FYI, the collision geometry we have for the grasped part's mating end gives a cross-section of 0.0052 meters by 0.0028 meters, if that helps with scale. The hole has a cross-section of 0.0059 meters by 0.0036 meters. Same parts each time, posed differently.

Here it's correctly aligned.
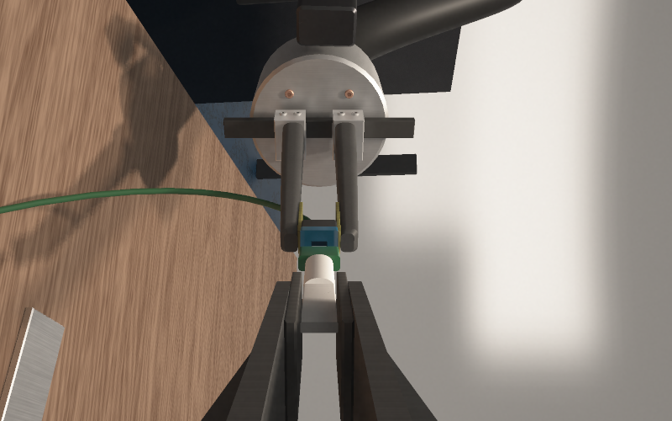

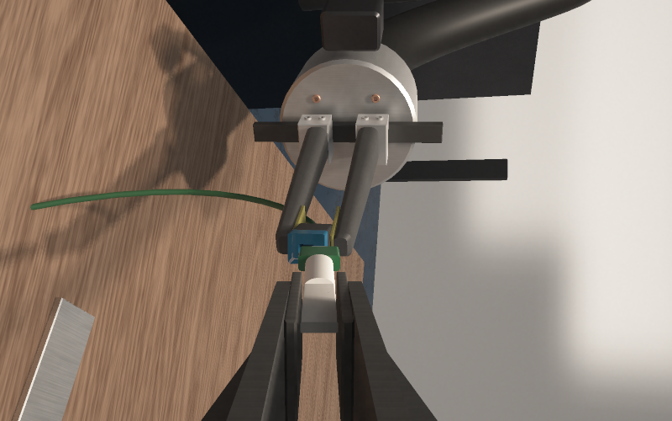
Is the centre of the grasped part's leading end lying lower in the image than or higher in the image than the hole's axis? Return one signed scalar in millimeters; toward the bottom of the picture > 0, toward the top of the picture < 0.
-1.7
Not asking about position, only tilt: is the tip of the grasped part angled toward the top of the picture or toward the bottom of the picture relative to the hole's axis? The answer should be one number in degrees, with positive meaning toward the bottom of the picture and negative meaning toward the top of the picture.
-0.3
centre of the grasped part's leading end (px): [319, 249]
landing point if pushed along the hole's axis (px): [322, 245]

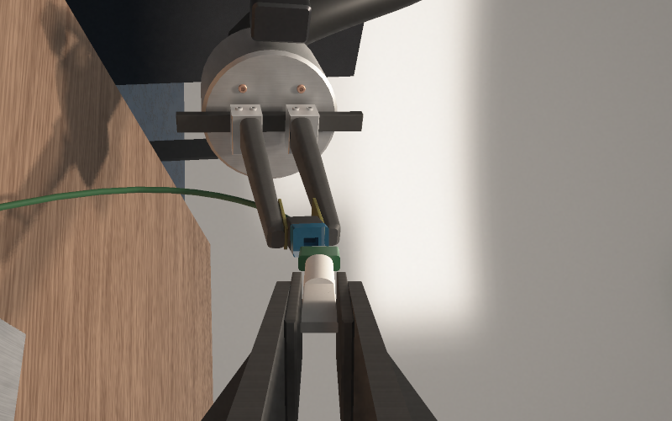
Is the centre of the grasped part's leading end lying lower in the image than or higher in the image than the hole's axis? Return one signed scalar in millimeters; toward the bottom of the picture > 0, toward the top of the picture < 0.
-1.7
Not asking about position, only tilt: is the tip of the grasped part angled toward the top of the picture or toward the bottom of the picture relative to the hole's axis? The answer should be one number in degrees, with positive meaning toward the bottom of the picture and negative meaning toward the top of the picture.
2.0
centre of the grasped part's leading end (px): [319, 249]
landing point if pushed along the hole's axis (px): [310, 237]

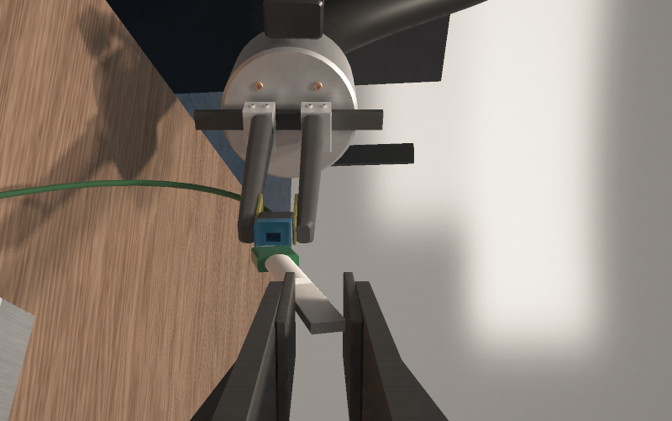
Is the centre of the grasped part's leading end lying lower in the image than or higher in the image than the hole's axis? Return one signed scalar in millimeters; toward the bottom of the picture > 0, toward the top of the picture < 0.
1.3
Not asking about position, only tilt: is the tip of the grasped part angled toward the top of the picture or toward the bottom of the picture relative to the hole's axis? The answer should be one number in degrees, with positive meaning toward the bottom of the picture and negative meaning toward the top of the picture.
0.5
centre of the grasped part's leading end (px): [267, 249]
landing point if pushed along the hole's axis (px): [270, 240]

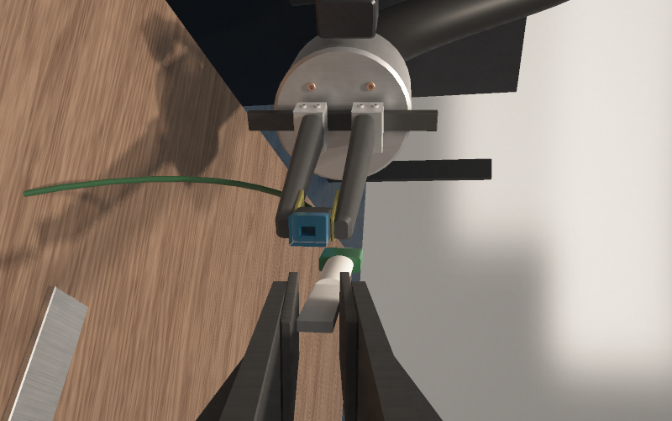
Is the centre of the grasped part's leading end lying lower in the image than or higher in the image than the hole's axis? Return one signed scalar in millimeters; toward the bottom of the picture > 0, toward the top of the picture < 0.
5.7
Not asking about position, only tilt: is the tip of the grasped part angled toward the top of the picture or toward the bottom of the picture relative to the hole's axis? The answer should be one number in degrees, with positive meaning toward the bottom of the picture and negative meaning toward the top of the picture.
0.0
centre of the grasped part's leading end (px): [345, 251]
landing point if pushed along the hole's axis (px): [346, 247]

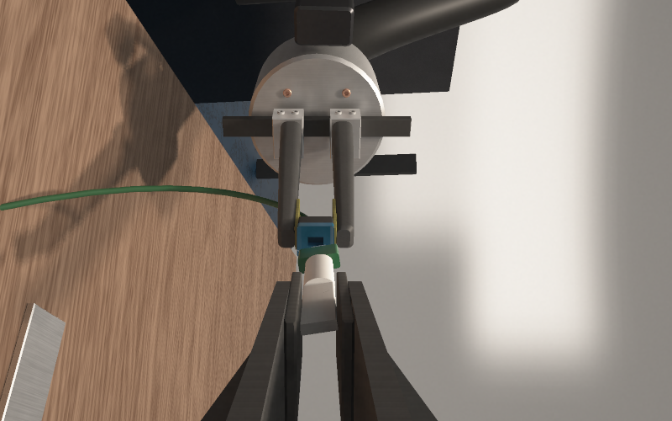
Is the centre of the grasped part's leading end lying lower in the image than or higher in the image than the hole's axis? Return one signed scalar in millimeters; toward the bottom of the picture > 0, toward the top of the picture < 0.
0.7
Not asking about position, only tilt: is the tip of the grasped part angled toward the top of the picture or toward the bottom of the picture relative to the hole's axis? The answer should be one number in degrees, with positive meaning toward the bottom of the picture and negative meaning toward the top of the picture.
0.0
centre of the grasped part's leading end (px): [319, 249]
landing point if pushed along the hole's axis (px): [319, 243]

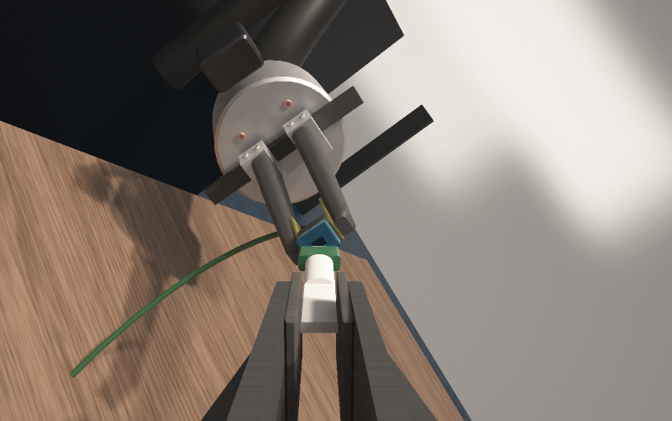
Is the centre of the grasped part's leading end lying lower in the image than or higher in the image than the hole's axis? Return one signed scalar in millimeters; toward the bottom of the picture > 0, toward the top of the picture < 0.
-1.4
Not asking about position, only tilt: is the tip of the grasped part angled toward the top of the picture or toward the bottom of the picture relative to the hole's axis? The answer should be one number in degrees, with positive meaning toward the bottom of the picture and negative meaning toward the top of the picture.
-1.1
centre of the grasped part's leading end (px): [319, 249]
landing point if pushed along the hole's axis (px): [319, 240]

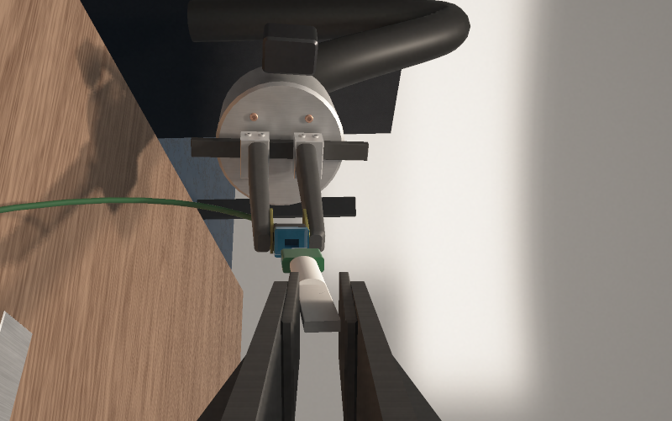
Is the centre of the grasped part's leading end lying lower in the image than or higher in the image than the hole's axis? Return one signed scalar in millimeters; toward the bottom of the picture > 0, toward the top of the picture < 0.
-0.8
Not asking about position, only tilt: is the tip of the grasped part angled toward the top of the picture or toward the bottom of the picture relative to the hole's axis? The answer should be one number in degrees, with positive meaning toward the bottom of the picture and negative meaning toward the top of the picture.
-3.5
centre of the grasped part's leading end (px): [299, 251]
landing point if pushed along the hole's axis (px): [294, 241]
